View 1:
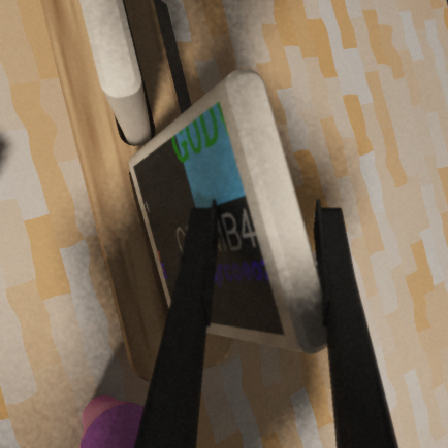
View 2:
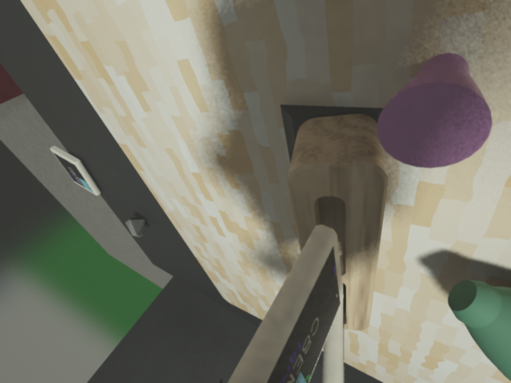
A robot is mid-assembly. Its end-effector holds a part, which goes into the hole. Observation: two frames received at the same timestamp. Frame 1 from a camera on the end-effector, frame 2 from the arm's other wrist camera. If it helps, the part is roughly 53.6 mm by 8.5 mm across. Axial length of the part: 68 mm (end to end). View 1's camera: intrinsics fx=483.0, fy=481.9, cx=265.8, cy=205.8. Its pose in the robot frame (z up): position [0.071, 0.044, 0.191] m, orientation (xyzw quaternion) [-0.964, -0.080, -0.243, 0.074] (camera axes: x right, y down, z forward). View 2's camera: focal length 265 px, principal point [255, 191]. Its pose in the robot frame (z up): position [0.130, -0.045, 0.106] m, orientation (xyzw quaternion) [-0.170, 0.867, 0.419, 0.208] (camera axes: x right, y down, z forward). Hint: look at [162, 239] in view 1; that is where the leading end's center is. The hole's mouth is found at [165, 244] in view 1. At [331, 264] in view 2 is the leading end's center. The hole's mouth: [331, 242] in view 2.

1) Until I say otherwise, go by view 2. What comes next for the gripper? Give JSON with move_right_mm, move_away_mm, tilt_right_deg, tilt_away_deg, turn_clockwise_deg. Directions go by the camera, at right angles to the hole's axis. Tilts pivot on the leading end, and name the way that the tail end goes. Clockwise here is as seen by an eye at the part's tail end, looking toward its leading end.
{"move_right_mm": -0.3, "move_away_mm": -2.0, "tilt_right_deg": 20, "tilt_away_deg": -3, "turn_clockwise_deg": 2}

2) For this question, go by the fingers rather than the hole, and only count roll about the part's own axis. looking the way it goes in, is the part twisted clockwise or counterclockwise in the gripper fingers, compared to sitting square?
counterclockwise

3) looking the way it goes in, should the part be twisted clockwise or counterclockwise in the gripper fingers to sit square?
clockwise
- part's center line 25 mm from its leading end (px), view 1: [194, 231]
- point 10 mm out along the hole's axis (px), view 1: [164, 245]
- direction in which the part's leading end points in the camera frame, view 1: [-0.51, 0.14, 0.85]
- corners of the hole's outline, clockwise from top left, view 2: [312, 196], [345, 196], [346, 277], [322, 275]
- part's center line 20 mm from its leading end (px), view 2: [311, 307]
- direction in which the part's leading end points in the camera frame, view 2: [0.53, -0.67, 0.53]
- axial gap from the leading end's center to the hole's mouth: 9.8 mm
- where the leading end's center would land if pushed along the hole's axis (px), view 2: [332, 245]
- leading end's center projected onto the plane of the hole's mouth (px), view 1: [162, 238]
